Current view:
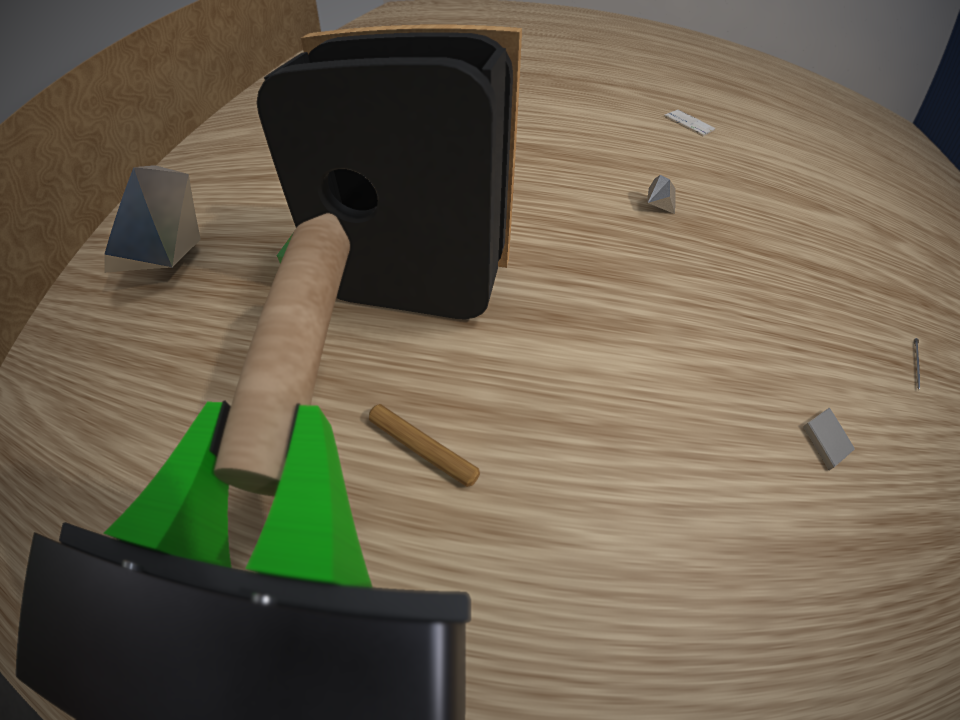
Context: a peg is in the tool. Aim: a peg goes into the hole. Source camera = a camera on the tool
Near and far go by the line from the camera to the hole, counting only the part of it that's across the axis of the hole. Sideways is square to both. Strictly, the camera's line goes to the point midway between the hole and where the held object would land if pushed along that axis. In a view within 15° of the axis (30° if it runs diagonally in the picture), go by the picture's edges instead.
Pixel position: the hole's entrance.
(347, 196)

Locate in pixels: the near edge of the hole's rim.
(361, 177)

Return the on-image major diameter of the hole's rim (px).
61 px

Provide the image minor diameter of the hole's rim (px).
45 px

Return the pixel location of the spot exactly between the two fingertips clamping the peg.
(268, 411)

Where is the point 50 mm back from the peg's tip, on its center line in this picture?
(293, 325)

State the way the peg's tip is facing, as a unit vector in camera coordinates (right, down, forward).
[0.00, -0.83, 0.56]

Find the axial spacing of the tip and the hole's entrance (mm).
17.3 mm

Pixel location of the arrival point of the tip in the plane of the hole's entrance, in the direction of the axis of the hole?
(348, 194)

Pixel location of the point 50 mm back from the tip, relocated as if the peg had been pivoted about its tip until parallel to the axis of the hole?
(264, 323)

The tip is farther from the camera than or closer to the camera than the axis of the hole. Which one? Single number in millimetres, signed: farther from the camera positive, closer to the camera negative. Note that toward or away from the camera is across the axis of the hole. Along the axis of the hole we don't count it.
-1.0

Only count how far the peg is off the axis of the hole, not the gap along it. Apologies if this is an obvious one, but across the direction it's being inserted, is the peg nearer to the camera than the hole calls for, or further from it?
nearer

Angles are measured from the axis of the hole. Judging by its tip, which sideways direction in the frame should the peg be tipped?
Right

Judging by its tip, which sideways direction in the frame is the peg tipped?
Left
